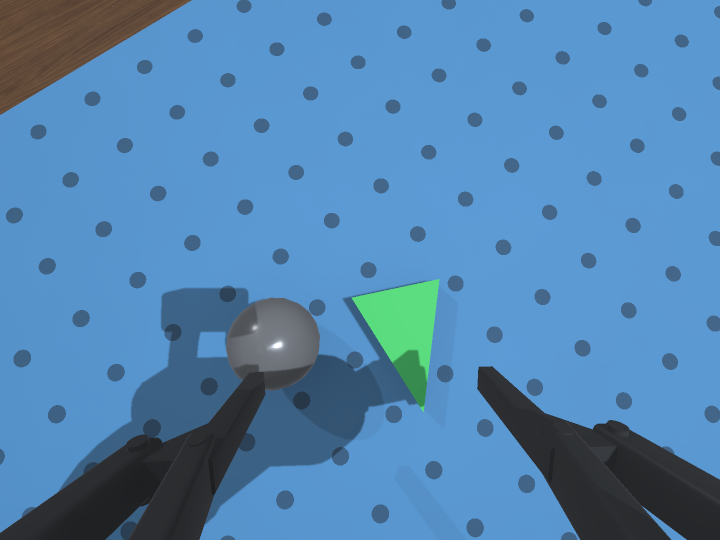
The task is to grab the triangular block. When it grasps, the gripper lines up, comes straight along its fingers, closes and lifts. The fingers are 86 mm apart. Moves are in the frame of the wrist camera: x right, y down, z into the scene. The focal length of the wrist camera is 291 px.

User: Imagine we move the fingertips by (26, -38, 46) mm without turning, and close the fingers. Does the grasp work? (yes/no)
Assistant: no
